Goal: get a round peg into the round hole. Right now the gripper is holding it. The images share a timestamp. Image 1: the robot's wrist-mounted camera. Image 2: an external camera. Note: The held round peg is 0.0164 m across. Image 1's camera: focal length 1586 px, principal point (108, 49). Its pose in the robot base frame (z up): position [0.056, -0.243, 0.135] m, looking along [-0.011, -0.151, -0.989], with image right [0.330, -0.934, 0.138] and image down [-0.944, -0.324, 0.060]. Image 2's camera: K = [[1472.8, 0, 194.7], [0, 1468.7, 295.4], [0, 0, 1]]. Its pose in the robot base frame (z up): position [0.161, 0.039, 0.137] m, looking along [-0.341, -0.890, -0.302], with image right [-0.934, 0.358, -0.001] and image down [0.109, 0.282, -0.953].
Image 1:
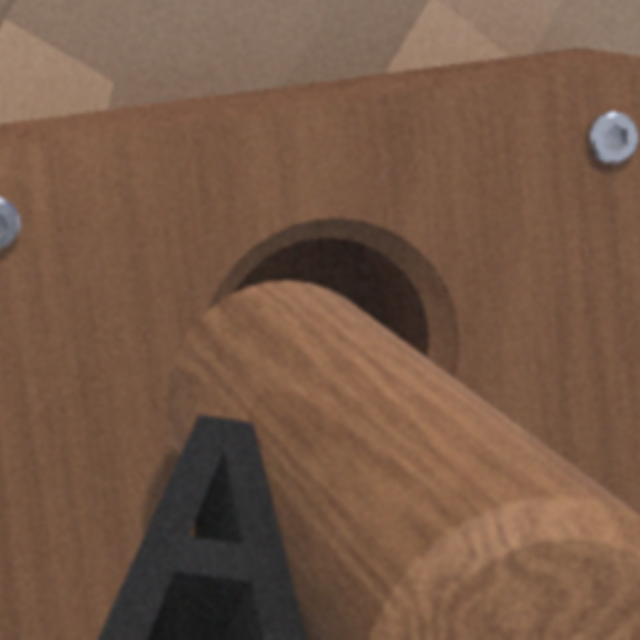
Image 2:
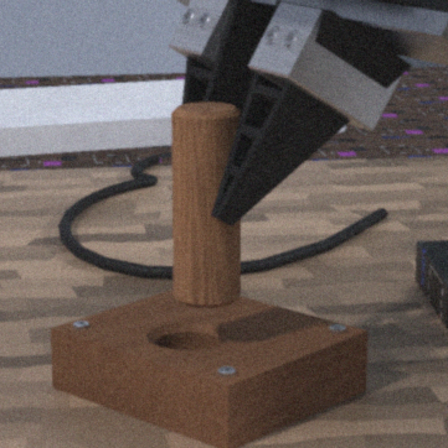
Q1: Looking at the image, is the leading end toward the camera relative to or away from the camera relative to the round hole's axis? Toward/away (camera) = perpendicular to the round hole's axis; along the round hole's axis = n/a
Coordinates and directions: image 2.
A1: toward

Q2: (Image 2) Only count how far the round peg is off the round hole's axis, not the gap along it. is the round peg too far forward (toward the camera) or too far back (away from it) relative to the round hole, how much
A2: too far forward, 5.6 mm

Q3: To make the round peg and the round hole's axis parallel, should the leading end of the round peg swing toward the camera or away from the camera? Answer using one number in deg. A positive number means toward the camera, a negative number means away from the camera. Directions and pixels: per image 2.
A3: 0

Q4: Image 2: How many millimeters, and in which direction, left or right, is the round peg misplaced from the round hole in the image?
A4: 4.5 mm, right
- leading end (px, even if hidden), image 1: (276, 391)
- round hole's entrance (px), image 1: (331, 350)
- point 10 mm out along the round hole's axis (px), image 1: (369, 385)
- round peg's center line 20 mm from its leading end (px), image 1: (361, 484)
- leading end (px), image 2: (206, 299)
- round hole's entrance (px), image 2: (188, 336)
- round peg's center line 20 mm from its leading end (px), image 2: (206, 220)
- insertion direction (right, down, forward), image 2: [0.00, 0.95, 0.30]
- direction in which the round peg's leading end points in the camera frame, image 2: [0.01, 0.95, 0.30]
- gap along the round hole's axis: 11.4 mm
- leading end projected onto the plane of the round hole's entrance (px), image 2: (206, 343)
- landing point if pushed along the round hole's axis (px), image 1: (241, 351)

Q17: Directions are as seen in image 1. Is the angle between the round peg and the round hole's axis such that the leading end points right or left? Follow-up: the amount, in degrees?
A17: 0 deg
